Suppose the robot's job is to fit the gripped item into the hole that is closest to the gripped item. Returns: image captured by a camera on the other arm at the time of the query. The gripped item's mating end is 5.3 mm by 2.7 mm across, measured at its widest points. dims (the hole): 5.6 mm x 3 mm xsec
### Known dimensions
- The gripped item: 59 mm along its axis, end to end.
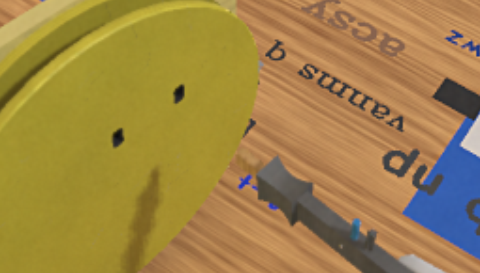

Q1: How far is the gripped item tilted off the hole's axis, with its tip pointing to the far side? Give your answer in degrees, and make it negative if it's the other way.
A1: 1
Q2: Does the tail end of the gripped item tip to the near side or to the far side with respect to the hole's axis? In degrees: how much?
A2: near side, 1°
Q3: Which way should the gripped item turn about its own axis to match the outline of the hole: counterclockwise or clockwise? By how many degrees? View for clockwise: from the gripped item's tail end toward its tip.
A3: Unclear from this view: probably between 39° clockwise and 1° clockwise. A closer look or another angle would help.
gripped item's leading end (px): (240, 155)
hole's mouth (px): (178, 94)
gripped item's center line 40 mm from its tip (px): (378, 266)
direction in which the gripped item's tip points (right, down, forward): [-0.71, -0.56, 0.42]
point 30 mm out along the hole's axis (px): (271, 170)
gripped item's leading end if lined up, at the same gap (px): (245, 149)
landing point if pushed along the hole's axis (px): (174, 100)
